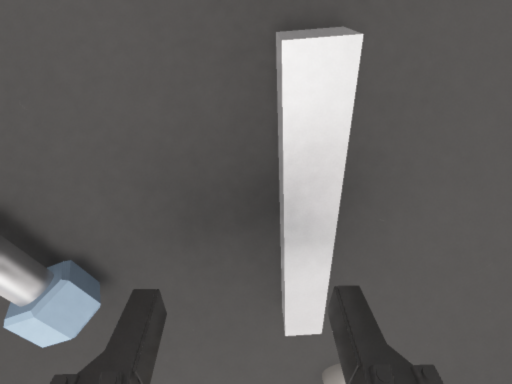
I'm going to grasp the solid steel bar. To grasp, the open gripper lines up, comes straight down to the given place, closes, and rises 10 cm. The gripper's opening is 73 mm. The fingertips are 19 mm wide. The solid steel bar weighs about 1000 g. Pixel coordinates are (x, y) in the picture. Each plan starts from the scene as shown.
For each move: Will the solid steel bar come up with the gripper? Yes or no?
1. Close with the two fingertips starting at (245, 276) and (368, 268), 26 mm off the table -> No
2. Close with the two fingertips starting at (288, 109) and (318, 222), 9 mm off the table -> No
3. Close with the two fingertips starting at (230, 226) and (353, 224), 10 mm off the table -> Yes
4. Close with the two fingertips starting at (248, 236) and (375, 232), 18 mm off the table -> Yes
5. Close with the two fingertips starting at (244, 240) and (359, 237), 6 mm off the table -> Yes
